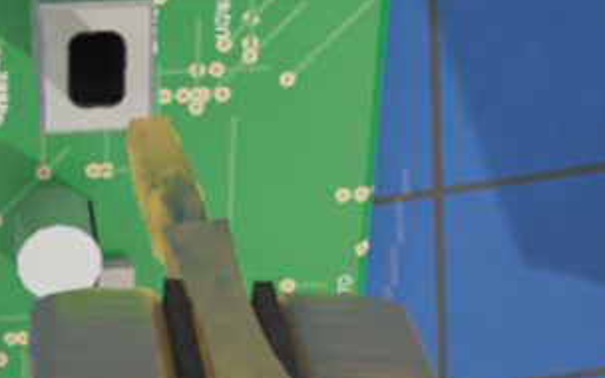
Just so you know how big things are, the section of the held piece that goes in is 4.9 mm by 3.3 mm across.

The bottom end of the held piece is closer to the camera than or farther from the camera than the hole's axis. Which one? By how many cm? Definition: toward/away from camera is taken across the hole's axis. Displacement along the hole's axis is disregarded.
0.44 cm farther
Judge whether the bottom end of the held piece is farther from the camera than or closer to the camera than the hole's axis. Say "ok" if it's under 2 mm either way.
Farther
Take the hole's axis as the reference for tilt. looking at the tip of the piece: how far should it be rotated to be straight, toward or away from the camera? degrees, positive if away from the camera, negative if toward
-8°
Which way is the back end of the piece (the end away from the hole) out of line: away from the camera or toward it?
Toward it
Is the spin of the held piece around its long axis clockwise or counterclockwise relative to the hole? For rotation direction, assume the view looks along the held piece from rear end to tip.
Counterclockwise
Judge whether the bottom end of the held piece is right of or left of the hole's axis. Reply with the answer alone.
Right
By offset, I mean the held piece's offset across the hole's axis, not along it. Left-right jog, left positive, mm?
2.6 mm
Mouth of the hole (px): (96, 70)
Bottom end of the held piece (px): (151, 149)
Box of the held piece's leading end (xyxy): [125, 112, 176, 184]
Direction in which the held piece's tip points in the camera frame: [0.01, -0.39, 0.92]
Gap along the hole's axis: 0.65 cm
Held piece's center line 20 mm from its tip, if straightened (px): (182, 274)
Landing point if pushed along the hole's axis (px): (142, 115)
